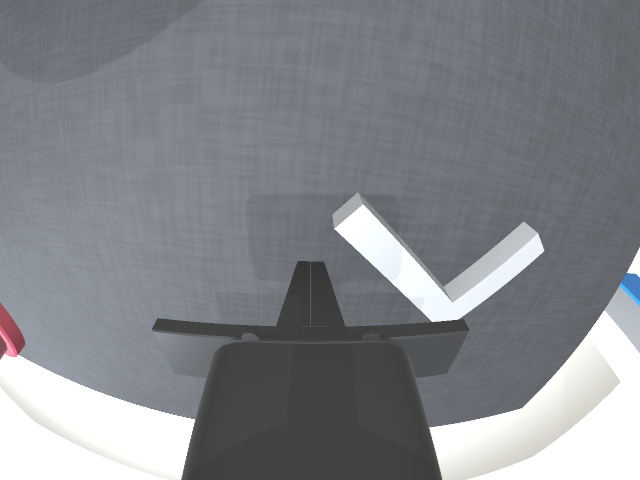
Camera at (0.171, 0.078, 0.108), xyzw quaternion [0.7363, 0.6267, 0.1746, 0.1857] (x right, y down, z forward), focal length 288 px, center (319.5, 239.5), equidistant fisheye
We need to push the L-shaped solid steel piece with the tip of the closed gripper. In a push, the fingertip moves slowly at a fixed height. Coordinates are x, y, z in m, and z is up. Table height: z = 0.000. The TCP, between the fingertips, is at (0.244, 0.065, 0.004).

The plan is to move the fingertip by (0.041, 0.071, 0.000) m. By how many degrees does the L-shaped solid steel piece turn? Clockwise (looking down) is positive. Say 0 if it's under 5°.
-11

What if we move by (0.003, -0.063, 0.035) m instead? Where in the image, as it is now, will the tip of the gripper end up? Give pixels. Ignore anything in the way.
(161, 341)

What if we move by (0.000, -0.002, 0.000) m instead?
(305, 270)

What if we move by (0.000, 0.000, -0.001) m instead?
(310, 268)

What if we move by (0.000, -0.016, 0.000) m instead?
(274, 274)
